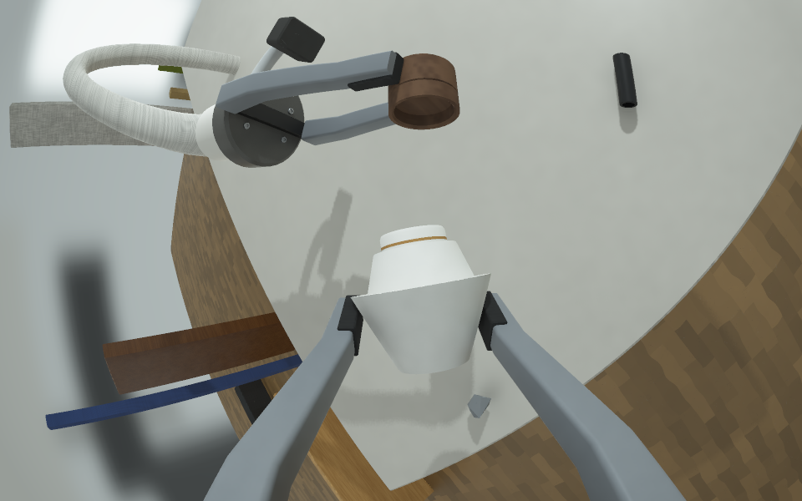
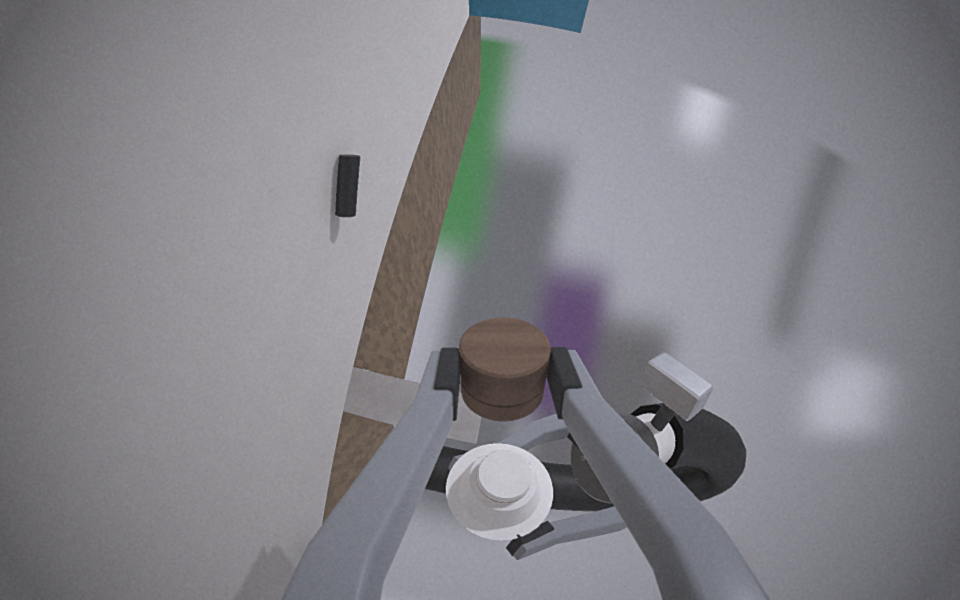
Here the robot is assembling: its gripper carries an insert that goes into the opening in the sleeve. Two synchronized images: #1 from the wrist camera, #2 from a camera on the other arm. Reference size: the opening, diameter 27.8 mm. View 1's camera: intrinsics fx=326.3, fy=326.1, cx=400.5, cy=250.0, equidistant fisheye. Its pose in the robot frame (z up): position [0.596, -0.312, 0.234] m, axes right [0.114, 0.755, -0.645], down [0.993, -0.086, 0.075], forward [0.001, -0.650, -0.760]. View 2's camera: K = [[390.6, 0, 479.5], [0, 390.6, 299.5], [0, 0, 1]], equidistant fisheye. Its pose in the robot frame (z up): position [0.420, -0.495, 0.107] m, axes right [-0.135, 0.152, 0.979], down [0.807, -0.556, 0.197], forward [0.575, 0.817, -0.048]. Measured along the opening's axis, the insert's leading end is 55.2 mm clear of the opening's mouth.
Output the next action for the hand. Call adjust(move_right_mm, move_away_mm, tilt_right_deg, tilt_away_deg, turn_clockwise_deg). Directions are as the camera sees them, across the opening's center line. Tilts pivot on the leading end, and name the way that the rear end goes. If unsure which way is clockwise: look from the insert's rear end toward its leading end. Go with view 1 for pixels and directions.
adjust(7.6, -0.1, -8, 0, 0)
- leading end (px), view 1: (411, 232)
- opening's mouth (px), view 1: (424, 113)
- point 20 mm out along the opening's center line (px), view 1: (426, 152)
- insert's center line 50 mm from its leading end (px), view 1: (432, 351)
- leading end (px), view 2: (505, 473)
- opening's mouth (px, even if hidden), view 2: (502, 389)
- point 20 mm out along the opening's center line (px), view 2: (500, 420)
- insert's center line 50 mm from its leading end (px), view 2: (494, 505)
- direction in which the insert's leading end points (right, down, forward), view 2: [0.07, -0.75, -0.66]
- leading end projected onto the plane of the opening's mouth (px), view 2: (512, 401)
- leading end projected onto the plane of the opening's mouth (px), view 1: (407, 114)
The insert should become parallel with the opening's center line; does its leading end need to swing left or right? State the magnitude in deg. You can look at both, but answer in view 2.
left, 5 degrees
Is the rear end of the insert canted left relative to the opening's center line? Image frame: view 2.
yes
